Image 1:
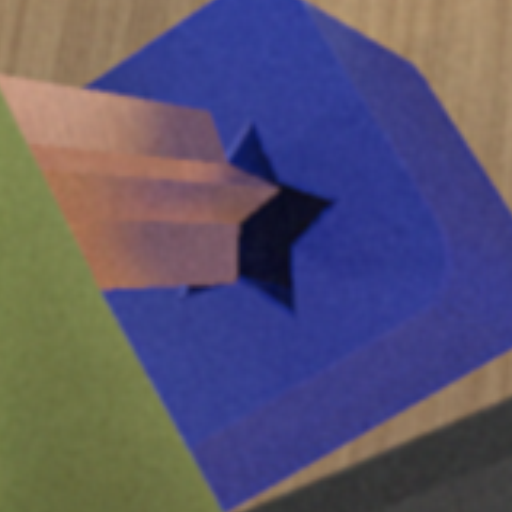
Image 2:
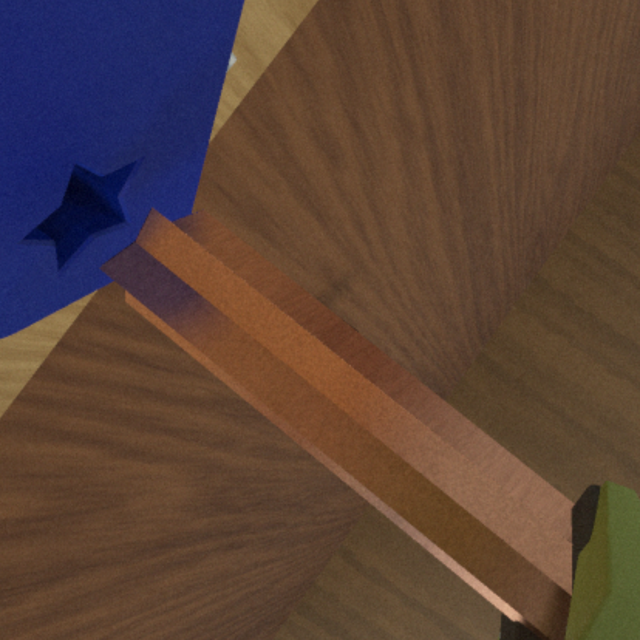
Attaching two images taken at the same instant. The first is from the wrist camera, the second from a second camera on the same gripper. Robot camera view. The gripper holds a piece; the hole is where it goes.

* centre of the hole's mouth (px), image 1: [242, 220]
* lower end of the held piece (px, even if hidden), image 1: [199, 198]
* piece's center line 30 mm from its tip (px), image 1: [82, 191]
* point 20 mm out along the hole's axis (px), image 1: [168, 198]
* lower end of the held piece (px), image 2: [151, 248]
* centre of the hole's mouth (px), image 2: [88, 212]
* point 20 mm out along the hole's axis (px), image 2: [196, 288]
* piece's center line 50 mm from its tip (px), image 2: [405, 453]
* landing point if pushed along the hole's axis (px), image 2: [96, 209]
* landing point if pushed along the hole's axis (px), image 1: [236, 209]
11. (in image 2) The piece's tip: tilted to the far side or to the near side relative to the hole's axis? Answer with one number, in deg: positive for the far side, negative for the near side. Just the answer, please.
+4.7
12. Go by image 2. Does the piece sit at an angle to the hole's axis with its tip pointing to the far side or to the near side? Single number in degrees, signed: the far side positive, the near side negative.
+4.7
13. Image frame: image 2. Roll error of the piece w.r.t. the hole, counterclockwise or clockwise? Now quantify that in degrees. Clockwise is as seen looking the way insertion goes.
clockwise, 5.5°
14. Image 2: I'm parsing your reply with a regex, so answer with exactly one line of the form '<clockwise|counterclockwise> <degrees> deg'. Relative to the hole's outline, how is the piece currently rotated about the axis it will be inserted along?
clockwise 5.5 deg
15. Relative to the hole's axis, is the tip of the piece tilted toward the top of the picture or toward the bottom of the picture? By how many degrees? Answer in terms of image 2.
up, 3.7°
